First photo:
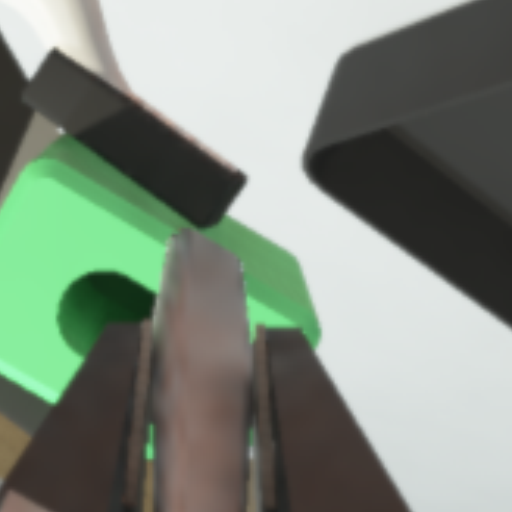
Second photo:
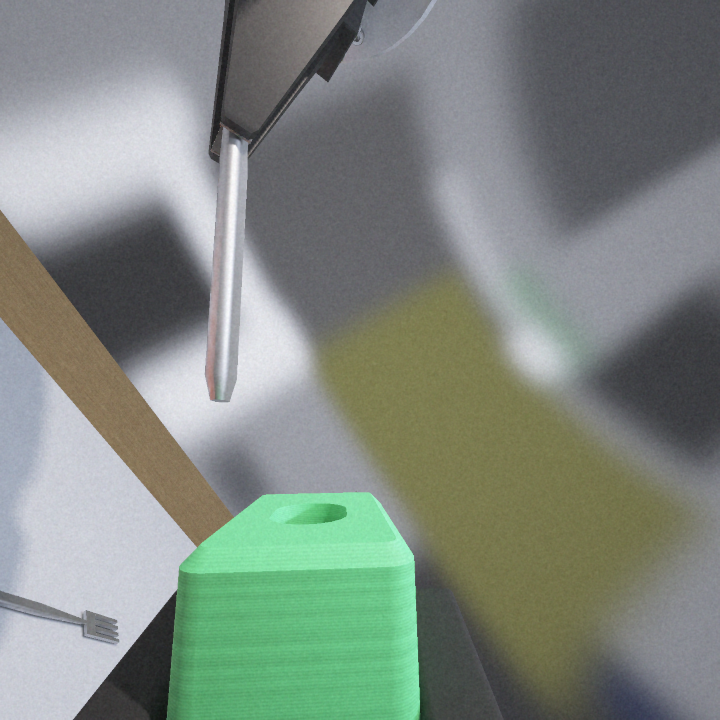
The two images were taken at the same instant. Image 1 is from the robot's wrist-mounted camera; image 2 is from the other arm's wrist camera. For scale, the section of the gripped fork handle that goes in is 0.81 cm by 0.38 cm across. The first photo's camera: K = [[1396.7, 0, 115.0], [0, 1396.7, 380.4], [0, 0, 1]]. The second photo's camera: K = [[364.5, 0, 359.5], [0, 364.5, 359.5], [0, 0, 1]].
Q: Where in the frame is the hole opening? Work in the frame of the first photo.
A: [120, 326]

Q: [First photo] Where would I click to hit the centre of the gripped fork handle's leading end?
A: [204, 251]

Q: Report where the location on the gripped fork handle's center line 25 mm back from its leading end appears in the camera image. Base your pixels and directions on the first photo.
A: [203, 302]

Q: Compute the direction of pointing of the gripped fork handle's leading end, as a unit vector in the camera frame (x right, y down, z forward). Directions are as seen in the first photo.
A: [0.06, -0.26, 0.96]

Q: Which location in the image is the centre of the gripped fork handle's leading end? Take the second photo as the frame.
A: [220, 401]

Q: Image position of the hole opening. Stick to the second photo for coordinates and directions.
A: [309, 512]

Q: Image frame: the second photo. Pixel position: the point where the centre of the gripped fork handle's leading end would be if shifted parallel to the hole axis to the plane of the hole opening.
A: [212, 512]

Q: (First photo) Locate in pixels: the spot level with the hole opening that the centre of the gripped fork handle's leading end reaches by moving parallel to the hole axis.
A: [205, 224]

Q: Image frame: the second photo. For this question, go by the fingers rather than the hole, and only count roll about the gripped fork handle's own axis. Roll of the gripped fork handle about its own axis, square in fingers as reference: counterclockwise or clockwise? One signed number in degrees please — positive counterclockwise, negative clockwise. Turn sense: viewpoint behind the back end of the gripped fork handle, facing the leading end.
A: -30

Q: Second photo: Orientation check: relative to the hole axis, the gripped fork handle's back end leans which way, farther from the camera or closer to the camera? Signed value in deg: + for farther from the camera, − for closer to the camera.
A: 0

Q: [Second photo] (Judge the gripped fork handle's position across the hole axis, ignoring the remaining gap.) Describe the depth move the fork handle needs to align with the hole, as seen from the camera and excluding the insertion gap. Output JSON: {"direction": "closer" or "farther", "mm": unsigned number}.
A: {"direction": "closer", "mm": 5.0}

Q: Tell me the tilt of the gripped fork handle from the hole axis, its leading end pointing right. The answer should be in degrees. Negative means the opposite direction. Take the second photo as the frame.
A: 0

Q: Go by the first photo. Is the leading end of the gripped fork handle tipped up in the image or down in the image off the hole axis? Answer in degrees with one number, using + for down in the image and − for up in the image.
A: 0

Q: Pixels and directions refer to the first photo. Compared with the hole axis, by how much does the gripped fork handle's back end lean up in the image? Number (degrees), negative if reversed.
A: 0

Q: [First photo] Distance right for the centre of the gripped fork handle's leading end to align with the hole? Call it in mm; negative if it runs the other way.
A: -9.5

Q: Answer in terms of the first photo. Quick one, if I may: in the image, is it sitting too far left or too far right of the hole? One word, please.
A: right
